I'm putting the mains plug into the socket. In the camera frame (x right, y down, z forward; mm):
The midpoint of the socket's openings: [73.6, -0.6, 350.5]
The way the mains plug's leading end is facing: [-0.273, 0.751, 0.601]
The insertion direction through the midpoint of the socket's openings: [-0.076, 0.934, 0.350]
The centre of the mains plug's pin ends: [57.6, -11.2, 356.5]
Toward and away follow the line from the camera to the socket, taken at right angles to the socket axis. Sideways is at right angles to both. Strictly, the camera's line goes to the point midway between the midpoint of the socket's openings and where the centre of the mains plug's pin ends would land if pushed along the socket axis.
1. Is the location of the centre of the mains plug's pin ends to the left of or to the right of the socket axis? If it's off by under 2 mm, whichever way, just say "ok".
left
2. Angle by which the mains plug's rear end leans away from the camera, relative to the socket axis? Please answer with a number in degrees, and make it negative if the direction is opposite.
-15
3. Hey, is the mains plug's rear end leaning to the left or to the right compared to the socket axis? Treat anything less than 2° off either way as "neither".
right
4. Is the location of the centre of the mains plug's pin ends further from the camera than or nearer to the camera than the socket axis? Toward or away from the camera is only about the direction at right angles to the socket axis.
further
